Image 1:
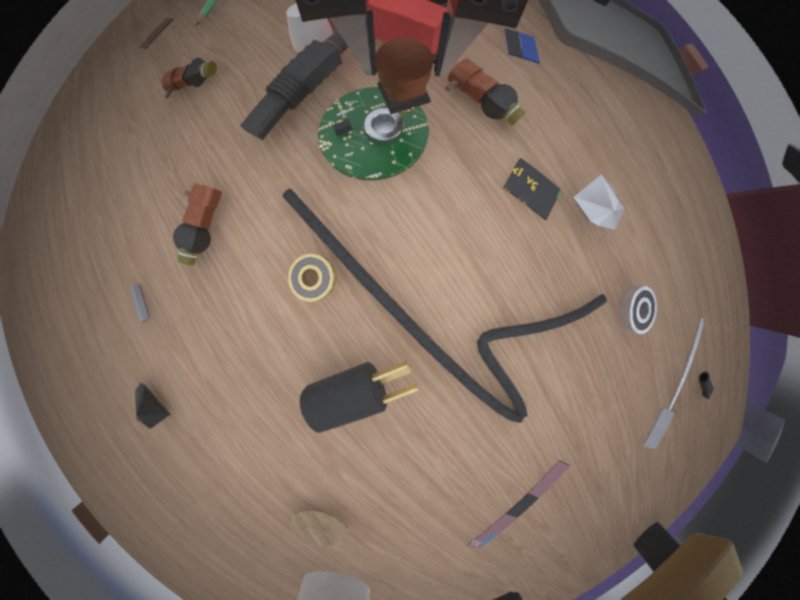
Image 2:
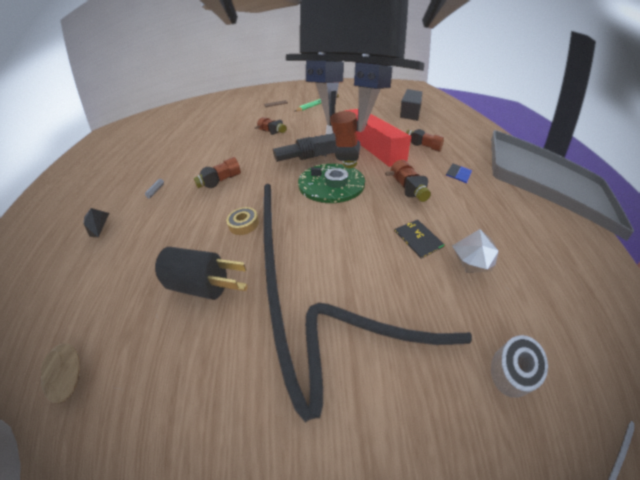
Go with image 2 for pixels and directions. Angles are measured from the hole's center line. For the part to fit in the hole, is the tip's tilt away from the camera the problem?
Yes

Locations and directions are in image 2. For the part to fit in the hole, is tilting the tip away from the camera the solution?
No

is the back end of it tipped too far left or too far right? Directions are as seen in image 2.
left

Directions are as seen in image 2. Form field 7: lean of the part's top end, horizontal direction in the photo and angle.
Left, 7°

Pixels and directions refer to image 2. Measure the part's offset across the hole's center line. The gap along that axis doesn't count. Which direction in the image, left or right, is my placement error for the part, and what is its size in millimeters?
Right, 12 mm

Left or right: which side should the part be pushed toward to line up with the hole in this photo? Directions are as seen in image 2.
left

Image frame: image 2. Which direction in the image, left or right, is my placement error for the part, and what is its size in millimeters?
Right, 12 mm
